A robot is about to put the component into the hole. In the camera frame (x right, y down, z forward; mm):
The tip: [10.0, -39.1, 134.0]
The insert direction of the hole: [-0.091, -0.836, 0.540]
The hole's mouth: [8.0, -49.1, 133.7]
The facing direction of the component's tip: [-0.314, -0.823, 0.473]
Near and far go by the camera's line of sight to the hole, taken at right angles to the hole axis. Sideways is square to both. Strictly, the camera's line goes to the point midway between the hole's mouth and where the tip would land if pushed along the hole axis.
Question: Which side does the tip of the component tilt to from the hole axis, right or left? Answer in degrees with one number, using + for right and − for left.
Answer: -12
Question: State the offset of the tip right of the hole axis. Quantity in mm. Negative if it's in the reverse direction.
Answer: +0.1
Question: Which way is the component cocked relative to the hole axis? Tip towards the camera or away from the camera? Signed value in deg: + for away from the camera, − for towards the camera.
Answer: -6
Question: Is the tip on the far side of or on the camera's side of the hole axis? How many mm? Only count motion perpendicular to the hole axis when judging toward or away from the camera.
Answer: 5.8 mm to the far side
